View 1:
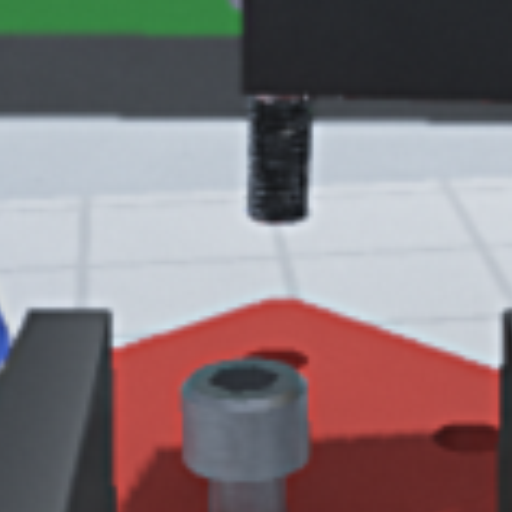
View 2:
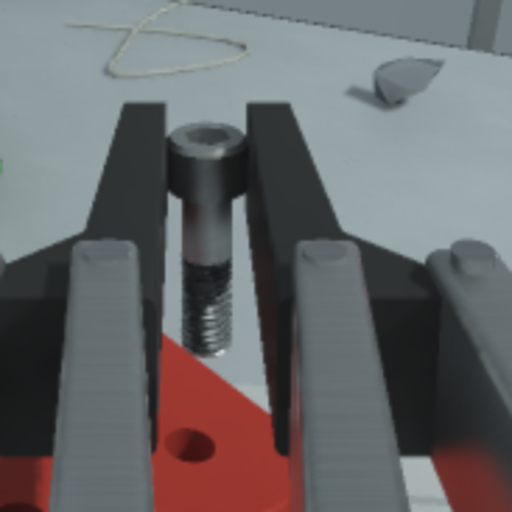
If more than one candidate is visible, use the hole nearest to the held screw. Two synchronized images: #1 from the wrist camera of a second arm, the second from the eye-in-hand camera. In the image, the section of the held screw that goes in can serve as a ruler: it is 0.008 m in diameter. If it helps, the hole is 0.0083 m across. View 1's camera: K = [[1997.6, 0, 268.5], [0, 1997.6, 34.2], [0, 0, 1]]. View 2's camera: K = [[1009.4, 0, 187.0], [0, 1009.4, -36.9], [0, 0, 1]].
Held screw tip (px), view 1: (278, 213)
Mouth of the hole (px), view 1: (274, 360)
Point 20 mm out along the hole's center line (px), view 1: (269, 201)
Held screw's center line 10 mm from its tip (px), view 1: (280, 135)
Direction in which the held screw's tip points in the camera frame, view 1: [-0.02, 0.94, 0.34]
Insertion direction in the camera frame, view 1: [0.03, 0.98, 0.21]
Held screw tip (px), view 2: (206, 344)
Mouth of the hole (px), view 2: (189, 445)
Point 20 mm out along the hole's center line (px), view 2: (206, 331)
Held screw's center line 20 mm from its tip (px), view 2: (206, 226)
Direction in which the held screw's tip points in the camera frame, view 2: [0.00, 0.97, 0.22]
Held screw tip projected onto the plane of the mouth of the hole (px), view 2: (190, 449)
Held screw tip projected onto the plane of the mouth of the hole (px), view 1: (282, 360)

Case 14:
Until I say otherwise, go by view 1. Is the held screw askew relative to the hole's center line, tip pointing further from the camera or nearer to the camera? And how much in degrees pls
Further, 8°

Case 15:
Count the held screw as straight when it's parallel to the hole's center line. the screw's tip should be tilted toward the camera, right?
yes

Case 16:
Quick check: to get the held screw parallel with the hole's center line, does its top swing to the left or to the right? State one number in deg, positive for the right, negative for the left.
-2

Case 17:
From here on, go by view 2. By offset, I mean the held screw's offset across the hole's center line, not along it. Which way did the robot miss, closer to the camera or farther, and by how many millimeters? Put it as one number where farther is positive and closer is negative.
-1.0 mm

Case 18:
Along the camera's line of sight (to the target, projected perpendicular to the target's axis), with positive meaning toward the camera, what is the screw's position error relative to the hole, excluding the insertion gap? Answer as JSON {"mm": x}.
{"mm": 1.0}
